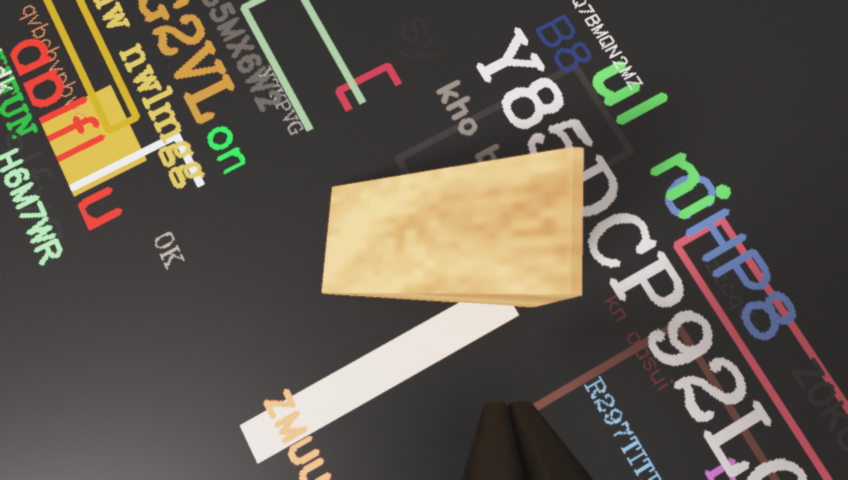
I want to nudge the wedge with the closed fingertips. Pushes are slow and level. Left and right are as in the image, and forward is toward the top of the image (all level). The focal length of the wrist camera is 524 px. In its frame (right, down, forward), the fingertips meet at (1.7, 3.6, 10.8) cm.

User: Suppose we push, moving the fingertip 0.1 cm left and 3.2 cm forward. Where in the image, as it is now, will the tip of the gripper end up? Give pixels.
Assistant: (499, 262)

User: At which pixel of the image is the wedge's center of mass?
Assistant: (465, 239)

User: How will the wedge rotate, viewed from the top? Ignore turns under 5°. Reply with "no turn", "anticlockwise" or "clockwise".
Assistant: anticlockwise

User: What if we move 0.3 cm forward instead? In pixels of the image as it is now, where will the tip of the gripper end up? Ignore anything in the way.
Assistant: (506, 398)

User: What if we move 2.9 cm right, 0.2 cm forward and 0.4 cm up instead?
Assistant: (654, 409)

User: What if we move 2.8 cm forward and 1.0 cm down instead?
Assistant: (496, 283)

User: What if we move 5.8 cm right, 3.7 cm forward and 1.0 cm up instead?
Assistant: (796, 227)

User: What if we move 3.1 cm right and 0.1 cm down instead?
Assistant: (655, 414)
